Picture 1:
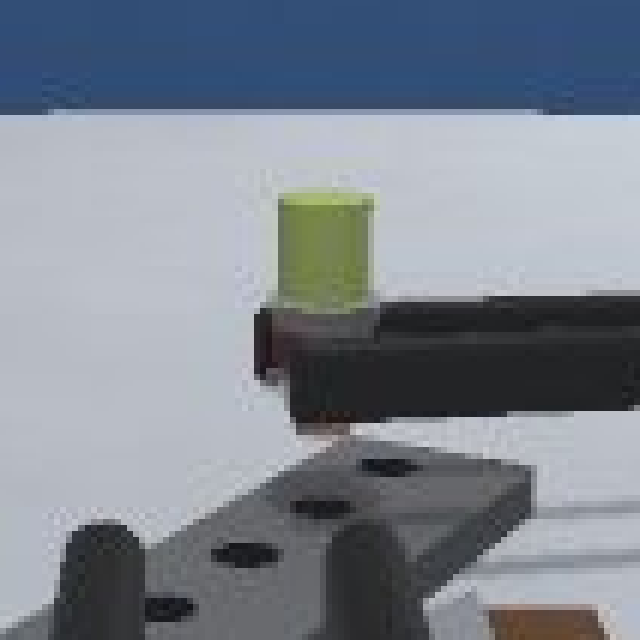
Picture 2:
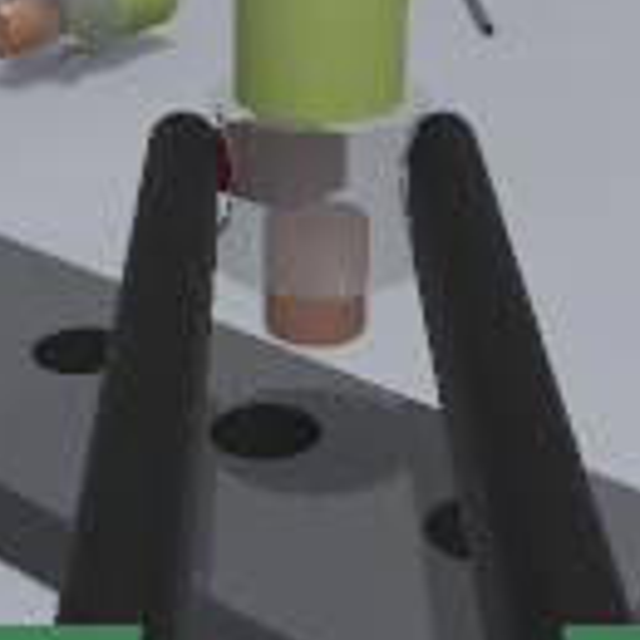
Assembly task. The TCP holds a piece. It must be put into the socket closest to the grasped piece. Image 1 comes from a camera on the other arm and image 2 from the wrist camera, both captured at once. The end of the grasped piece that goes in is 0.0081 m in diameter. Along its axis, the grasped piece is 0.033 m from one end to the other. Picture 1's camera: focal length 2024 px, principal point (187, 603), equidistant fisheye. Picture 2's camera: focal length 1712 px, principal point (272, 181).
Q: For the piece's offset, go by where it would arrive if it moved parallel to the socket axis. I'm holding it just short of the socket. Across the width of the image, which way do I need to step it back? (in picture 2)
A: To the left.
